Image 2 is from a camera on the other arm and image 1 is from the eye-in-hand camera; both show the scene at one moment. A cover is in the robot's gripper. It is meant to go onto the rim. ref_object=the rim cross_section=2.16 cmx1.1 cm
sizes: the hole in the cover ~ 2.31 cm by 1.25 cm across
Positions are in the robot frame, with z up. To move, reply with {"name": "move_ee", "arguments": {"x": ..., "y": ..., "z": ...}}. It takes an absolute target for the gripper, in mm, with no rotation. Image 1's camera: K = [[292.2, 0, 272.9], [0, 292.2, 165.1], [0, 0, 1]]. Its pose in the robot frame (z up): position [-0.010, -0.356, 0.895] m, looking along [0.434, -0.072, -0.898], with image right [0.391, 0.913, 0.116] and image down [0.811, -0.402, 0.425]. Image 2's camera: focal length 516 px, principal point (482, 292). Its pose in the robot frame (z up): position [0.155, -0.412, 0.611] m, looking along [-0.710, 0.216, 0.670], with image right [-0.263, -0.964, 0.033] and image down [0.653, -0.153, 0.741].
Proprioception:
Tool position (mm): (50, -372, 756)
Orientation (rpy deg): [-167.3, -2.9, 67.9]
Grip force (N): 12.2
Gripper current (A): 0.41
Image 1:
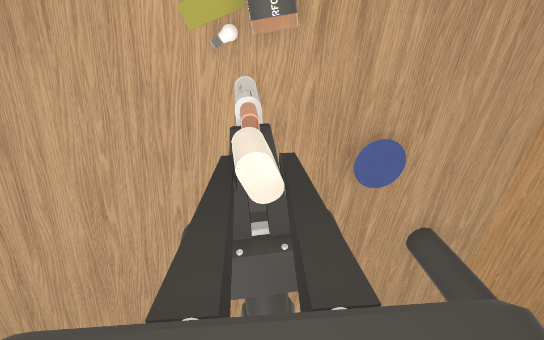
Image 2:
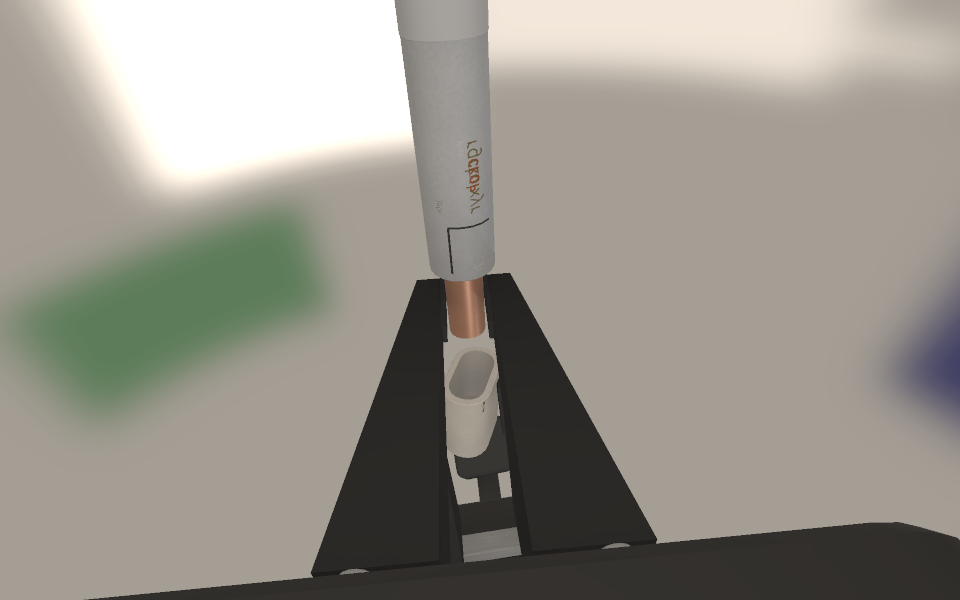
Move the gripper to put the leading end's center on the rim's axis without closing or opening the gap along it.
{"name": "move_ee", "arguments": {"x": 50, "y": -372, "z": 756}}
